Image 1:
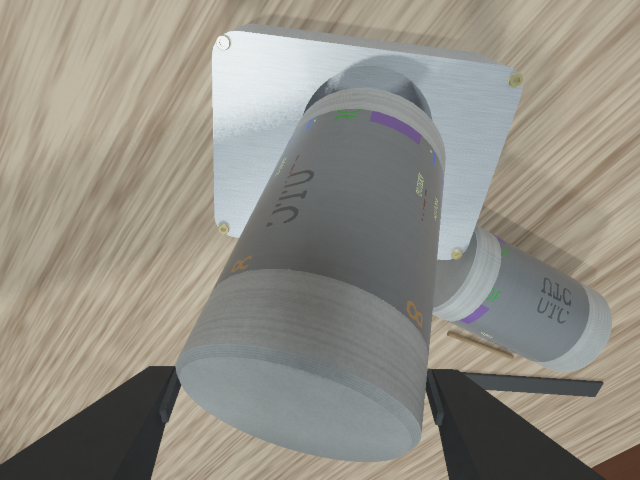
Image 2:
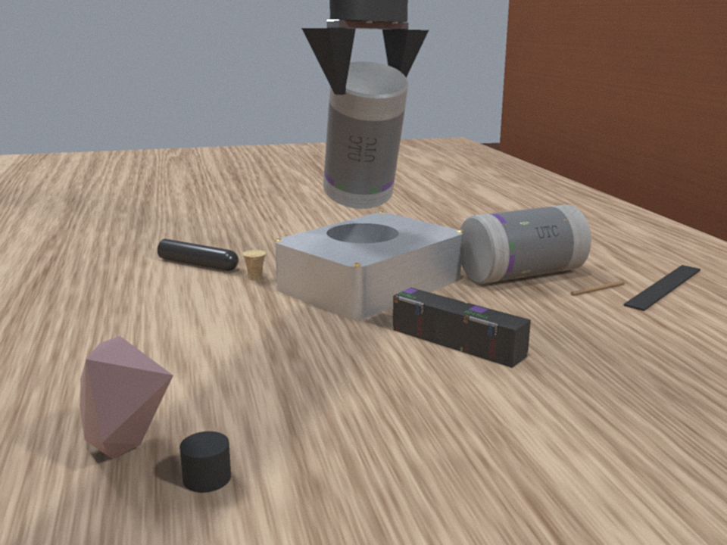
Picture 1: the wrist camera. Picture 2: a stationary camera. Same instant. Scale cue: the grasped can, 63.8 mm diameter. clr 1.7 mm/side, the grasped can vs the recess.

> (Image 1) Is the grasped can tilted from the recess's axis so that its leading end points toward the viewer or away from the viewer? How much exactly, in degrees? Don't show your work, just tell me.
Toward, 13°

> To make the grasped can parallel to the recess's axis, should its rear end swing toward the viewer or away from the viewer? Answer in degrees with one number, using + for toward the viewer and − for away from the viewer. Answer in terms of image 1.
+13

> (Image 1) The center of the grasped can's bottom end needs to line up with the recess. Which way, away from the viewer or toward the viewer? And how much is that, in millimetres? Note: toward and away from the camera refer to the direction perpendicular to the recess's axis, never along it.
Away, 4 mm

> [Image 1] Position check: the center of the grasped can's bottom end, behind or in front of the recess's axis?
In front

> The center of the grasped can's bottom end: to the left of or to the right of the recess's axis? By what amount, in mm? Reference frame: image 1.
Left, 2 mm
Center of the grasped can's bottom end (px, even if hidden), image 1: x=367, y=157
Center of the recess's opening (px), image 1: x=365, y=136
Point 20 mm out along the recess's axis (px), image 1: x=368, y=149
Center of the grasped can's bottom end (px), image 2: x=357, y=189
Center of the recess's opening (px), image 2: x=362, y=232
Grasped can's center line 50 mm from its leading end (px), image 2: x=363, y=141
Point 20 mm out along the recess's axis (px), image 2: x=362, y=211
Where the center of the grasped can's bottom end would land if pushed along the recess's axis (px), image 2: x=357, y=232
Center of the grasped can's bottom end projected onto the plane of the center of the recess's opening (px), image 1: x=360, y=129
